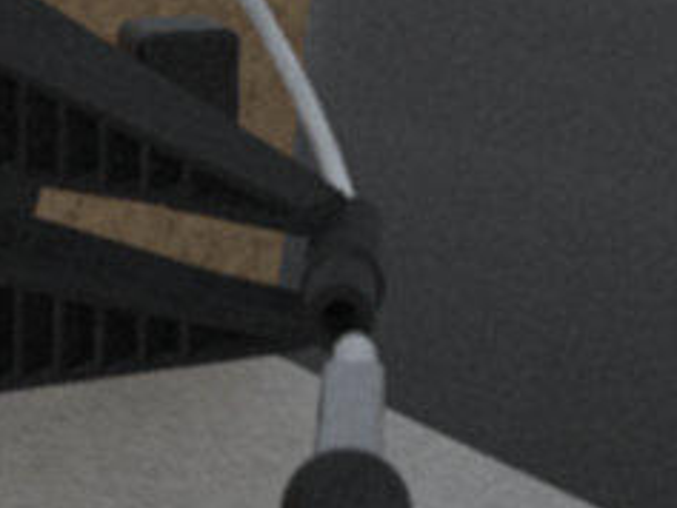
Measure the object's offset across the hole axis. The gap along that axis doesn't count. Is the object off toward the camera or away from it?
toward
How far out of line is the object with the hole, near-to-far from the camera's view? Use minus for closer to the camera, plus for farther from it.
-4 mm
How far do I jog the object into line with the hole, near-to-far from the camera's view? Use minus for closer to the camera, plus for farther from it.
+4 mm
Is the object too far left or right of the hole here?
right
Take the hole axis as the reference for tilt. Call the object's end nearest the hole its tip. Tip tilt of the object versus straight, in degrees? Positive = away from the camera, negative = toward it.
-3°
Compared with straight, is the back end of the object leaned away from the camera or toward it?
Away from the camera
